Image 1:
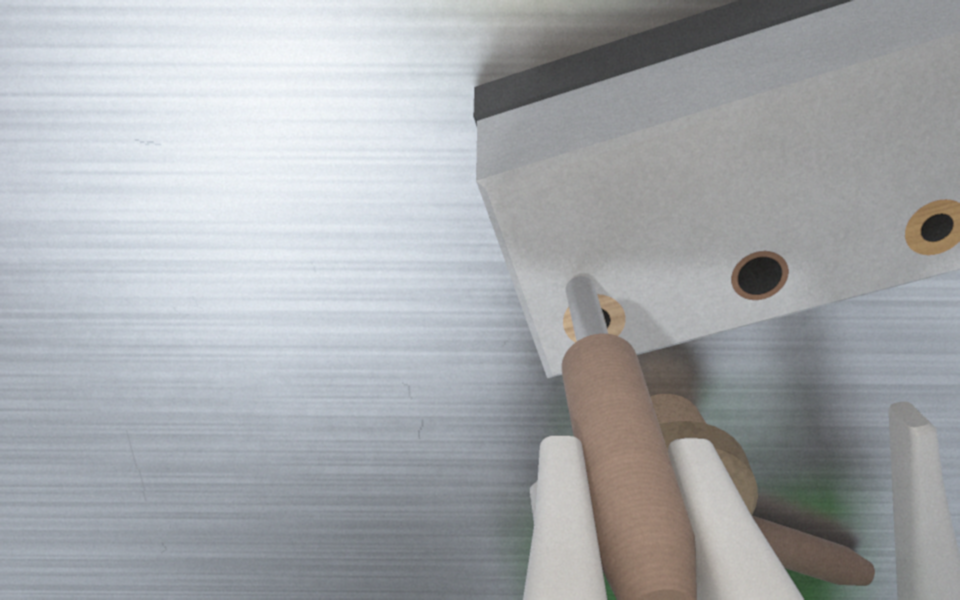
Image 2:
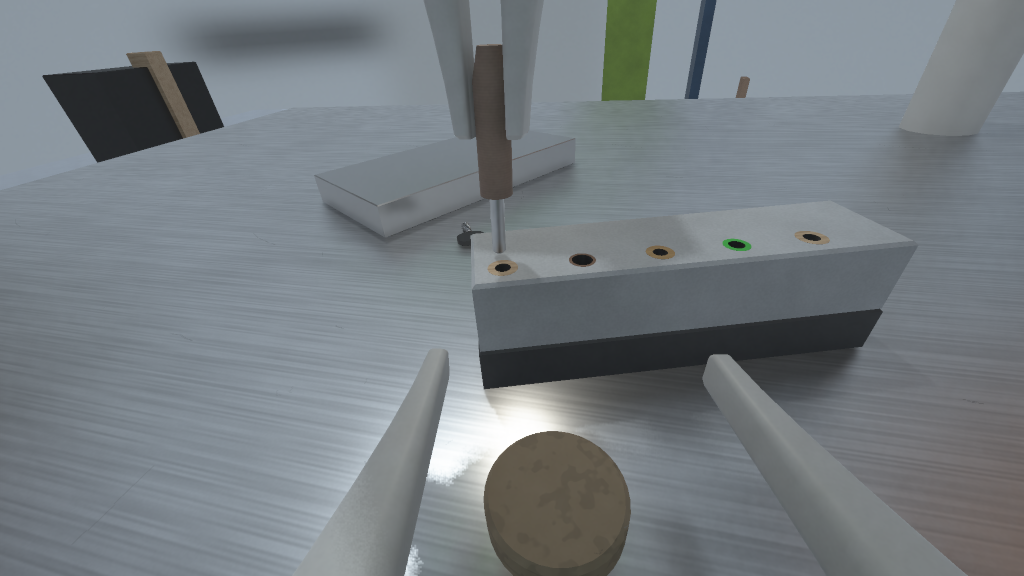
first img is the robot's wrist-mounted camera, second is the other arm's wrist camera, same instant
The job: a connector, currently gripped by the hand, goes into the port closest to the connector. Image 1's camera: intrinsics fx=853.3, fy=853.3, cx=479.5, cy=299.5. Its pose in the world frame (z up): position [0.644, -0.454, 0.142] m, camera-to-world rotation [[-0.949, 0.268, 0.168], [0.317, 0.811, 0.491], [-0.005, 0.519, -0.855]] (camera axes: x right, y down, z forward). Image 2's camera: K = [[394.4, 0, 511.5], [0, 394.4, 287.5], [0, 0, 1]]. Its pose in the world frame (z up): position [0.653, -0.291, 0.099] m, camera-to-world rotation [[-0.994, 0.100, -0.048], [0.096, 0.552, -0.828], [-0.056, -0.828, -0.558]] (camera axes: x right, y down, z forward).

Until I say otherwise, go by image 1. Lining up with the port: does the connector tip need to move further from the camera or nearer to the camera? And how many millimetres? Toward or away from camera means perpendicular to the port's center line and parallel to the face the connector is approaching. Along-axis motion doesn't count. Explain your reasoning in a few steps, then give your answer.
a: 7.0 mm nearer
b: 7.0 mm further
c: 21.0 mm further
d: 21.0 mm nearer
Image 1: tip at x=579, y=286, port at x=594, y=320
Image 2: tip at x=499, y=251, port at x=502, y=267
Let g be the gap along the axis, d the offset away from image 1's camera, and s the offset to the right in image 1
s ≈ -1.1 mm
In image 1 it looks -4.9 mm out along the axis: 0.55 g + 0.83 d + 0.01 s = -4.9
In image 2 it looks 5.0 mm out along the axis: 0.86 g - 0.51 d - 0.03 s = 5.0
Solving: g = 1.6 mm, d = -7.0 mm
Final answer: b
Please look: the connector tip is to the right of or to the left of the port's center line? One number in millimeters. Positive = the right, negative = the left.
-1.1
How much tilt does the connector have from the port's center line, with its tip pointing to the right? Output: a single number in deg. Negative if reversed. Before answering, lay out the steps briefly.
Tip at x=579, y=286
50 mm back along its center line: x=655, y=586
If it were straight, that would be at x=635, y=585
The difference has a component of 19.1 px to the right
At about 11.9 px/mm, that's 19.1 / 11.9 = 1.6 mm
Its rear end leans asin(1.6 / 50) = 2° that way, so its tip points to the left
Final answer: -2
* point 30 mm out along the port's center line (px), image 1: x=623, y=467
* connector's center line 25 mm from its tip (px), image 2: x=495, y=168
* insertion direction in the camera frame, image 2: [0.06, 0.83, 0.56]
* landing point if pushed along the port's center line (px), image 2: x=499, y=256
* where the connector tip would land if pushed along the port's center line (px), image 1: x=578, y=280
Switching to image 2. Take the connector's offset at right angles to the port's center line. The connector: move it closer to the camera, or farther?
Closer
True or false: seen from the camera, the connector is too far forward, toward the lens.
False
